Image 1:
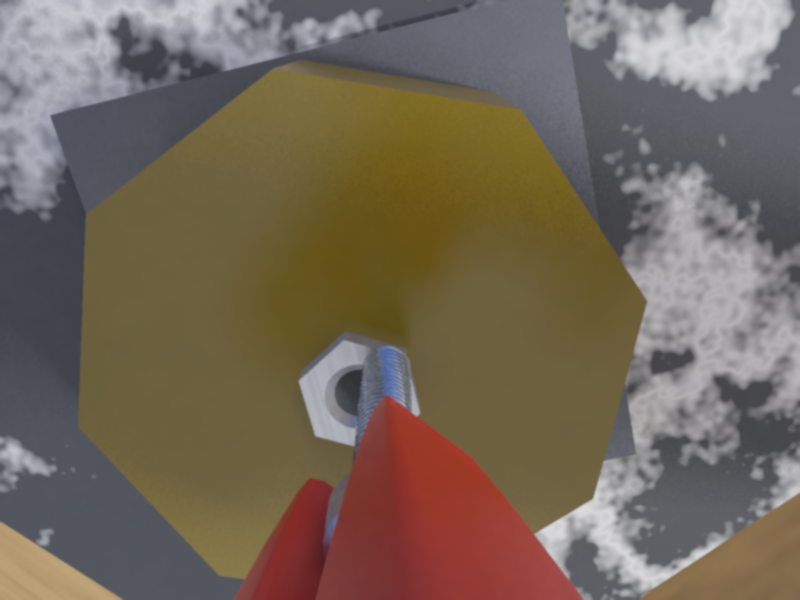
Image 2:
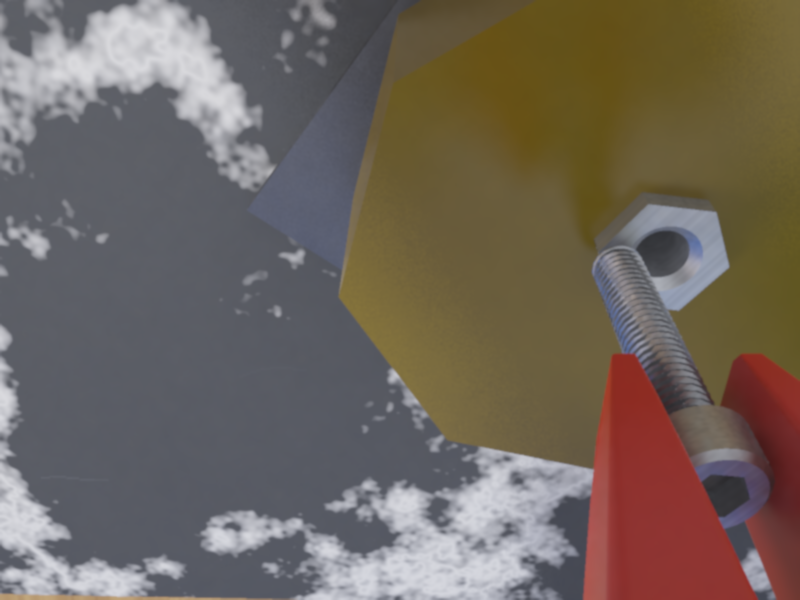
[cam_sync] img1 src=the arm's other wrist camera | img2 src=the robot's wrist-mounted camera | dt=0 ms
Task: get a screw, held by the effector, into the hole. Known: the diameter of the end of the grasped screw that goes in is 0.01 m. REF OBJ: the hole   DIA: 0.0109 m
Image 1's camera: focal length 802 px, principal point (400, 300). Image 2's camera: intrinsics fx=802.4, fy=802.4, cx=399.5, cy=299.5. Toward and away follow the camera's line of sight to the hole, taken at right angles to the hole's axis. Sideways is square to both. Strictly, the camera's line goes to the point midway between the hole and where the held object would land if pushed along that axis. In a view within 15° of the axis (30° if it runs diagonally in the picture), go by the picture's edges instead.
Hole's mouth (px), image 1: (359, 397)
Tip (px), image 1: (386, 366)
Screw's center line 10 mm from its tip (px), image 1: (385, 388)
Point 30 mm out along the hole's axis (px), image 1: (352, 472)
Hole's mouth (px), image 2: (664, 259)
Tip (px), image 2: (616, 266)
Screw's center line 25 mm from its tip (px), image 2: (650, 342)
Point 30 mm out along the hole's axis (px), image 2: (710, 353)
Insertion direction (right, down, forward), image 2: [0.02, -0.56, 0.83]
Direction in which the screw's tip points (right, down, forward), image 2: [0.00, -0.55, 0.84]
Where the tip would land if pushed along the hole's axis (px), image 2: (615, 261)
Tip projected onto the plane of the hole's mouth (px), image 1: (386, 363)

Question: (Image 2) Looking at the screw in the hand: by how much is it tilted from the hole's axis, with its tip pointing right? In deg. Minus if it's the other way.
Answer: -1

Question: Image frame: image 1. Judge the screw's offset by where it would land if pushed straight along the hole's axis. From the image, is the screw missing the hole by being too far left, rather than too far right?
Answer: No

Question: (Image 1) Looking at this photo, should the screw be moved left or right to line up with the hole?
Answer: It should be moved left.
